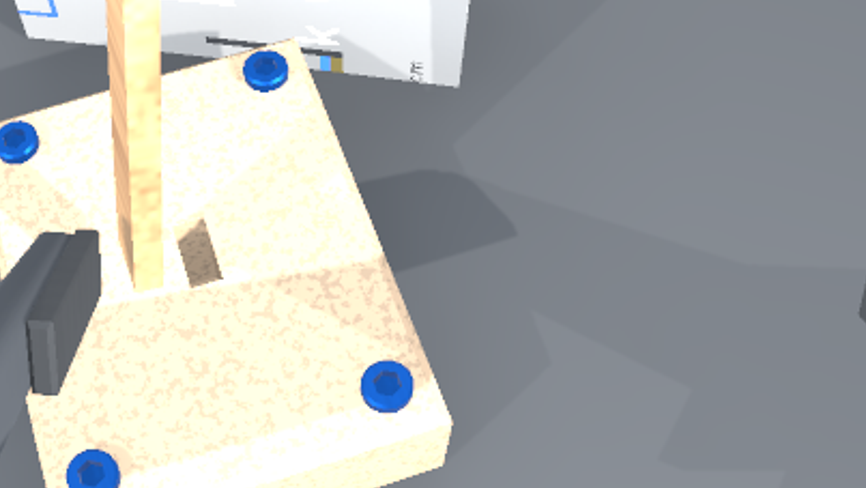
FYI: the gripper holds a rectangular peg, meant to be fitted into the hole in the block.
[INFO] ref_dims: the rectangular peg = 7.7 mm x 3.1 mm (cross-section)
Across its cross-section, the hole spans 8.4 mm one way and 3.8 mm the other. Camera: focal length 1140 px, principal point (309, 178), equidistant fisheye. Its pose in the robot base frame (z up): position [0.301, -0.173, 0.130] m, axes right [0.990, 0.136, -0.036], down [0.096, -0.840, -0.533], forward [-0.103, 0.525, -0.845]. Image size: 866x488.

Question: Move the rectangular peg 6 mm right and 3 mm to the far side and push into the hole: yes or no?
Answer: No. Swing the rectangular peg's tail end 10° left and 9° to the near side, pivoting on its leading end. Then make that move, and push it straight in.
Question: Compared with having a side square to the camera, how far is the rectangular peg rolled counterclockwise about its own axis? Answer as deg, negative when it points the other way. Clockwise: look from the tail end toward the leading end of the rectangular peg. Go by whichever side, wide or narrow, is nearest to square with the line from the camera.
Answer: 12
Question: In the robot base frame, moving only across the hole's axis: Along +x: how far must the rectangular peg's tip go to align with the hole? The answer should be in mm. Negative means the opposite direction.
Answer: 4
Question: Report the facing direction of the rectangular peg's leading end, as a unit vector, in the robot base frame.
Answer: [-0.09, -0.21, -0.97]
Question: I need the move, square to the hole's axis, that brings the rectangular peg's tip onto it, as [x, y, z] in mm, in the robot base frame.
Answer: [4.4, 5.5, 0.0]
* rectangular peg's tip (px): (140, 262)
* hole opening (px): (197, 252)
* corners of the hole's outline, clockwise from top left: (172, 226), (203, 217), (223, 278), (190, 288)
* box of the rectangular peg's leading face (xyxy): [118, 233, 163, 292]
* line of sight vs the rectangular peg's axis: 39°
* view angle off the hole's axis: 30°
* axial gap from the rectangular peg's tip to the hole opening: 7 mm
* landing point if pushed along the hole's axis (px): (150, 290)
